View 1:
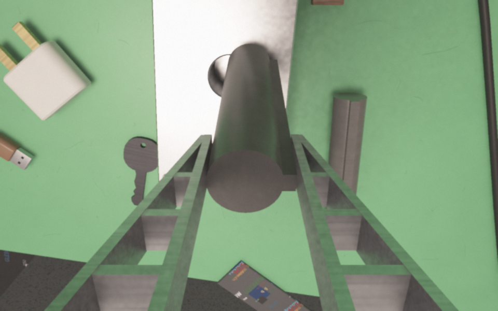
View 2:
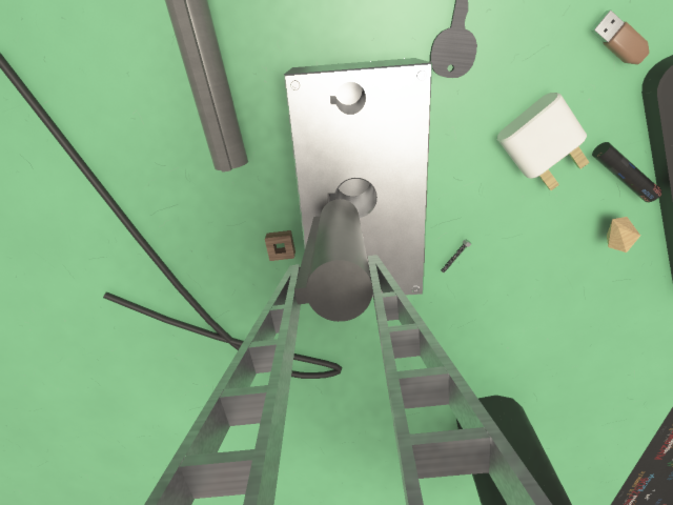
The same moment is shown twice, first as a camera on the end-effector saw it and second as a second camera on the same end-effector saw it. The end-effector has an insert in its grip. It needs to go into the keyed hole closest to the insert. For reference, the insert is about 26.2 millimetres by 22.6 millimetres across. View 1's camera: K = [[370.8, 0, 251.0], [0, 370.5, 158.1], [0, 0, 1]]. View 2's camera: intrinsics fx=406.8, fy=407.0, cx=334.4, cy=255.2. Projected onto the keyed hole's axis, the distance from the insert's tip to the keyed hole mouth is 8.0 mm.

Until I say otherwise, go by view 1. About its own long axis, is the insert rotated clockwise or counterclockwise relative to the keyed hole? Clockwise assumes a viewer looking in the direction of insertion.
Counterclockwise
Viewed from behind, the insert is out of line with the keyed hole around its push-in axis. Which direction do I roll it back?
Clockwise
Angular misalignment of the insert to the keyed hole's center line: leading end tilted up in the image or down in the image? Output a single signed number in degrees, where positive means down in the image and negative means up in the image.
-9.7
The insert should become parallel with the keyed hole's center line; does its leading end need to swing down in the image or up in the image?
Down
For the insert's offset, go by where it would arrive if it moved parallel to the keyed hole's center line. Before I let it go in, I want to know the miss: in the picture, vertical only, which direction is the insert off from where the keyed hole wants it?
Up
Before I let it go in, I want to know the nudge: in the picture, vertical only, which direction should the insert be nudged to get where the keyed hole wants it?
Down
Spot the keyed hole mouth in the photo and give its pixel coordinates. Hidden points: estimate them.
[230, 77]
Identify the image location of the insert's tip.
[248, 65]
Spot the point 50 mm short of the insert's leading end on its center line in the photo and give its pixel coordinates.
[247, 103]
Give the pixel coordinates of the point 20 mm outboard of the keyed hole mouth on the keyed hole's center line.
[228, 84]
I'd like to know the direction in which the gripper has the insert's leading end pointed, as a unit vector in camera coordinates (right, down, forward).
[0.00, -0.54, 0.84]
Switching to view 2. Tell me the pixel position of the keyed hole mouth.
[355, 198]
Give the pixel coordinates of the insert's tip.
[339, 218]
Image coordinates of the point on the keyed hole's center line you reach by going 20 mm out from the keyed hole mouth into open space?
[357, 211]
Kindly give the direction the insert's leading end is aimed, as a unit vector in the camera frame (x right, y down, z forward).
[0.01, -0.32, 0.95]
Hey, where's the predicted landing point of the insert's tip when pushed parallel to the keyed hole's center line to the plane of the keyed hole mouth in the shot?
[339, 213]
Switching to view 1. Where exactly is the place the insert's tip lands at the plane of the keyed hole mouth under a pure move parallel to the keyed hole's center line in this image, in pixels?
[248, 62]
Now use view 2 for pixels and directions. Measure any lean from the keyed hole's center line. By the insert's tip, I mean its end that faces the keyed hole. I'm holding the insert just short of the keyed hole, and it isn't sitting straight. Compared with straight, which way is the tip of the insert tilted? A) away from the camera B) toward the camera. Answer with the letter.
A
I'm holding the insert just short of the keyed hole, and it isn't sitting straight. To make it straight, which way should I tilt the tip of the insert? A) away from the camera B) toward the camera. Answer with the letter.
B
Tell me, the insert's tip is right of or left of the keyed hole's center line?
Left
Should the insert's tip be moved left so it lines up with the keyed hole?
No
